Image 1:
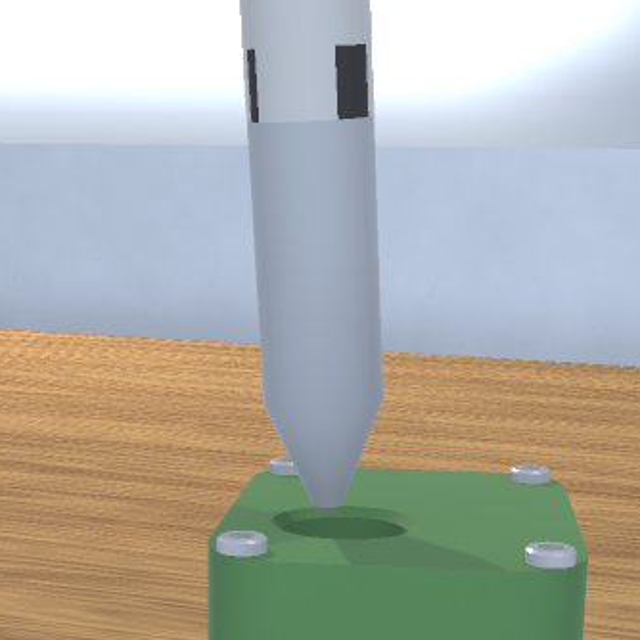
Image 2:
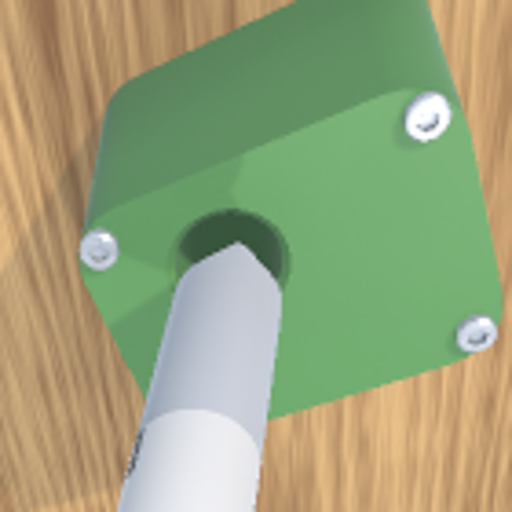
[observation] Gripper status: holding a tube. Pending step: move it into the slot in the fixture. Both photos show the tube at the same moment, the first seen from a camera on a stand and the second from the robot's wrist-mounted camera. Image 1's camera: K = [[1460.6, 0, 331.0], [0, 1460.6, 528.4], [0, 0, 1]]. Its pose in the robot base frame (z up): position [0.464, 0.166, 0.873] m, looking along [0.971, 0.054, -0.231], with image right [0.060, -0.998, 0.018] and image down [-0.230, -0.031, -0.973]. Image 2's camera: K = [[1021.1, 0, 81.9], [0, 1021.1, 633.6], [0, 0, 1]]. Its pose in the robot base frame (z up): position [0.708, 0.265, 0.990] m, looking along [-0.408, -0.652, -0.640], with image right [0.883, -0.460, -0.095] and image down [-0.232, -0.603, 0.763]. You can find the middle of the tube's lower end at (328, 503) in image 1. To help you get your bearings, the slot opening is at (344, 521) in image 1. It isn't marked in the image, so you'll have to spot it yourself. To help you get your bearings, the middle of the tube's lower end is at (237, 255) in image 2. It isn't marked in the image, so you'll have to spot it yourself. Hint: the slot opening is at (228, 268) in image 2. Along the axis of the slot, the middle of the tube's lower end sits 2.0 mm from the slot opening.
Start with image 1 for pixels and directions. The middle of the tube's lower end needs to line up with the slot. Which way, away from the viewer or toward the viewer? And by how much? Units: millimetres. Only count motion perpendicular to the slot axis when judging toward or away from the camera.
2.8 mm toward
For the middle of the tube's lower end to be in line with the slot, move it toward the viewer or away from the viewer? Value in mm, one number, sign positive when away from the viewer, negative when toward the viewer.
-2.8
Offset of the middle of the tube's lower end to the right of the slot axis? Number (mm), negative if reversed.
-2.5
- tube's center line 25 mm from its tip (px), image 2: (220, 337)
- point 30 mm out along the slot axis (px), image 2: (227, 370)
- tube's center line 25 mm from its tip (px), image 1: (320, 337)
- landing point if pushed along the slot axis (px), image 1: (327, 517)
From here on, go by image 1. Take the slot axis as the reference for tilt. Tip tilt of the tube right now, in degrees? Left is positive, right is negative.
-3°
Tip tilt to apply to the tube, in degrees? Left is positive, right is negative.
+3°
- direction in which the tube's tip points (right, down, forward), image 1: [0.04, 0.95, 0.31]
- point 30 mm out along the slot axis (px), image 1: (348, 316)
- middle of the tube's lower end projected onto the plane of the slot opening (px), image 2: (237, 249)
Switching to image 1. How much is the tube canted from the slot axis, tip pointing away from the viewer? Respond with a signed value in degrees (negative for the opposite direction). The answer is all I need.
5
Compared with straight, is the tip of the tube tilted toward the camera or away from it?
The tip is tilted 5° away from the camera.
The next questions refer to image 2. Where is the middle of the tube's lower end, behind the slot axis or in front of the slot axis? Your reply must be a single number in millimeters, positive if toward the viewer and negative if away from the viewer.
3.5
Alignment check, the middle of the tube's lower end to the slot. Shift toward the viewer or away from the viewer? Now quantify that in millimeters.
3.5 mm away
